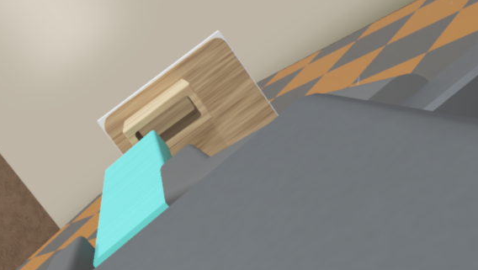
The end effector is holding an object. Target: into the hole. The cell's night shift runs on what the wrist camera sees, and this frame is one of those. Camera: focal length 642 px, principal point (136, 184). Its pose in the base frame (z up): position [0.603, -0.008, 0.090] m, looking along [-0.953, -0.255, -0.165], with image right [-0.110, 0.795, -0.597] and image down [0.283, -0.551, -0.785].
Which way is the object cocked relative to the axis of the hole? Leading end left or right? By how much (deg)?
Left, 1°

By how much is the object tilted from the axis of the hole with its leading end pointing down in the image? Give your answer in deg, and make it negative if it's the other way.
-2

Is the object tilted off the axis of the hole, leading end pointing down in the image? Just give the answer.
No

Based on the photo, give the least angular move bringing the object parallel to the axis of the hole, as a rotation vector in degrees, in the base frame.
[0, -2, 0]

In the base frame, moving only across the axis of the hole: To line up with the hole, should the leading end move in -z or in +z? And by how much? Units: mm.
+z, 2.8 mm

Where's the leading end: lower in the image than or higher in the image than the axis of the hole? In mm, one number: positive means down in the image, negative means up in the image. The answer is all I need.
11.5

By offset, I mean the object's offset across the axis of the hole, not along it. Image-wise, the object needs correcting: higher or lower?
Higher

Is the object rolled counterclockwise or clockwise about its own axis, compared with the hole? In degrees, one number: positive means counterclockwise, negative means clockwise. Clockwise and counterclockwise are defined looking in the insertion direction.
4

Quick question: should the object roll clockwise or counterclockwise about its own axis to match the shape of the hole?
Clockwise

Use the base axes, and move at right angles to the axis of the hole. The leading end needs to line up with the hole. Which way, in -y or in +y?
+y

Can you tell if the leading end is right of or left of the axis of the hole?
Left

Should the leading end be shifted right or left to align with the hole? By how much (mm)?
Right, 10.8 mm

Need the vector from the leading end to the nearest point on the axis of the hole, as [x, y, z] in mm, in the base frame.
[-2.1, 15.4, 2.8]
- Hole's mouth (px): (168, 124)
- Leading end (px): (136, 159)
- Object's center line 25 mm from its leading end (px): (138, 176)
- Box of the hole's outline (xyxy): [133, 94, 202, 154]
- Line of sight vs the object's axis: 11°
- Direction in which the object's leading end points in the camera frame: [-0.02, -0.24, 0.97]
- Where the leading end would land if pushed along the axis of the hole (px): (136, 157)
